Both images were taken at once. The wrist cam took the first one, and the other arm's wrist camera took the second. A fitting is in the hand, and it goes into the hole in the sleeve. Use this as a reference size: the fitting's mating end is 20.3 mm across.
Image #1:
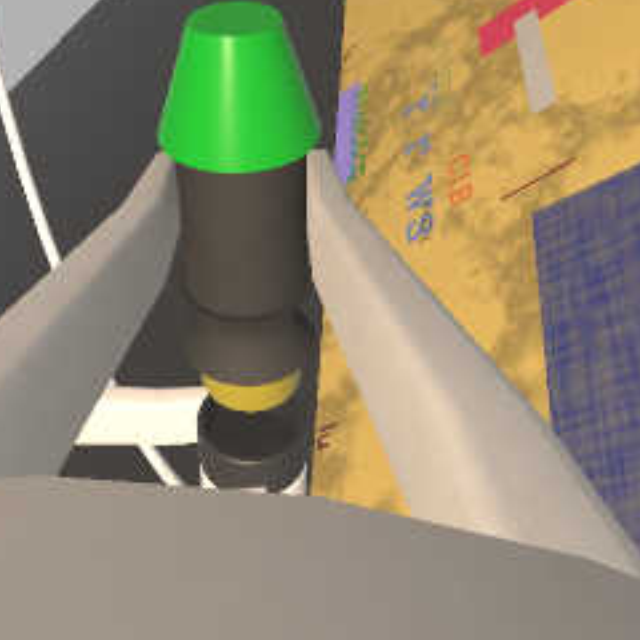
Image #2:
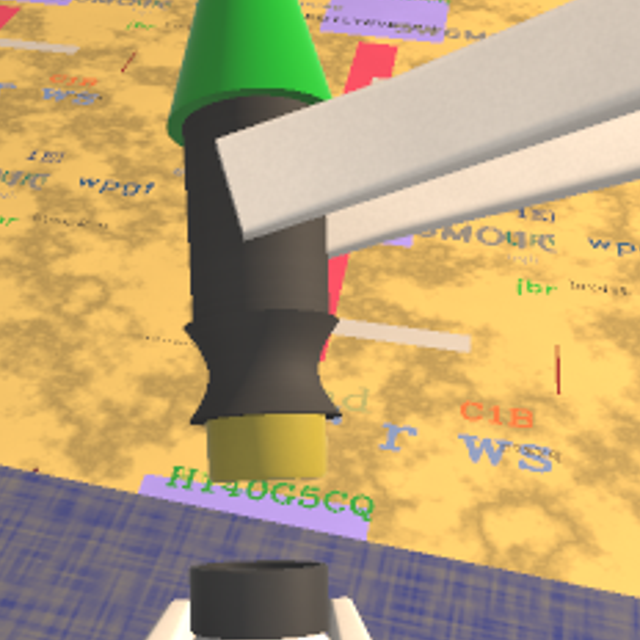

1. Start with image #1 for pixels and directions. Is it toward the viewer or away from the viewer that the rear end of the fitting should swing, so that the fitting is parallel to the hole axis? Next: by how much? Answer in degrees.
2° toward

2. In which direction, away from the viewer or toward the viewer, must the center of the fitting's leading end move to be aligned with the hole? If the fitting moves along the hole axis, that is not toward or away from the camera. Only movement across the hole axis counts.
away

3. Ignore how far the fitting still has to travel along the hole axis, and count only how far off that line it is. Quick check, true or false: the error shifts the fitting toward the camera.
True
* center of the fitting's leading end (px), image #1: (251, 375)
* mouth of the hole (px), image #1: (251, 417)
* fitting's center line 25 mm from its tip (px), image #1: (246, 278)
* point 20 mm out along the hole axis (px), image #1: (249, 348)
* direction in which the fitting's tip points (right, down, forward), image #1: [0.04, 0.87, 0.49]
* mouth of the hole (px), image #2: (258, 565)
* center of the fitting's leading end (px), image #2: (268, 480)
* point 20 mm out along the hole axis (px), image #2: (256, 447)
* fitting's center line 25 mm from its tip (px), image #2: (261, 329)
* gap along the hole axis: 14.5 mm
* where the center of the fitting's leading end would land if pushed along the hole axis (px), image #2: (269, 564)
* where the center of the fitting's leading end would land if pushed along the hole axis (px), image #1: (253, 424)
